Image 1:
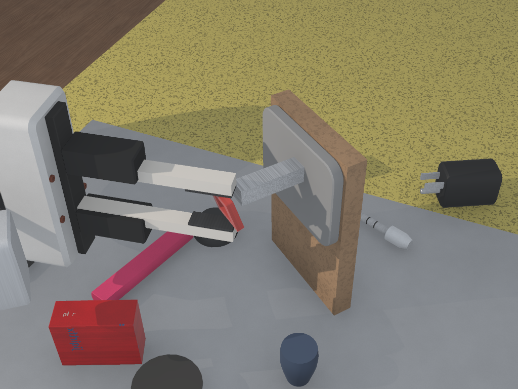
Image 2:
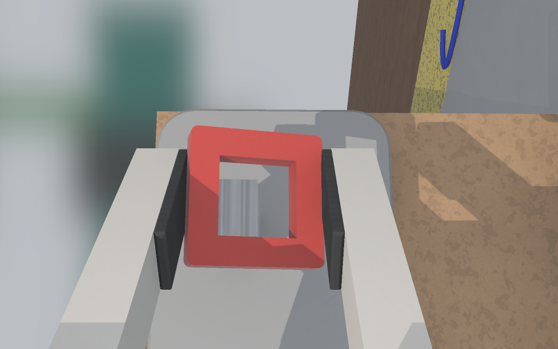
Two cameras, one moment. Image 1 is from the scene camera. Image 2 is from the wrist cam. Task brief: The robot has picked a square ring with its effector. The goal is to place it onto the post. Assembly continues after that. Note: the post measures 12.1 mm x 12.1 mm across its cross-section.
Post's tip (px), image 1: (236, 193)
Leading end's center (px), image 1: (228, 202)
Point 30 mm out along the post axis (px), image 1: (193, 210)
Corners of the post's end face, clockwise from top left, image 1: (231, 180), (241, 191), (241, 206), (232, 194)
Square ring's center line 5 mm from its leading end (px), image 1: (222, 206)
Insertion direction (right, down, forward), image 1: [0.87, -0.34, 0.36]
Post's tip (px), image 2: (228, 207)
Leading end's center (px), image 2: (251, 201)
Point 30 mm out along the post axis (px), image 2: (218, 175)
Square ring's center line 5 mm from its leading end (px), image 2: (258, 196)
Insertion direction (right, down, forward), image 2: [-0.02, 0.22, 0.97]
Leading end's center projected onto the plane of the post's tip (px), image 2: (252, 206)
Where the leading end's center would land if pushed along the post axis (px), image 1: (237, 199)
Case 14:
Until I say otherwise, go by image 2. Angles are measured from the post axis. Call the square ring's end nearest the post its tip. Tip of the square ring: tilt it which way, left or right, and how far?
15.4° to the right
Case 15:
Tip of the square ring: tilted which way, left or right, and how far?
15.4° to the left
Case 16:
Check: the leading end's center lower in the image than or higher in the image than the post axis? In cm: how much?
Higher, 0.02 cm
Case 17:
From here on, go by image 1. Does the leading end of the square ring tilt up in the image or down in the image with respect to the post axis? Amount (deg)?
Up, 11.2 degrees
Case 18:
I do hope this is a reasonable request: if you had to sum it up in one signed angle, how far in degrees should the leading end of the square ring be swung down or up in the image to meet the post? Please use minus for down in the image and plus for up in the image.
-11.2°
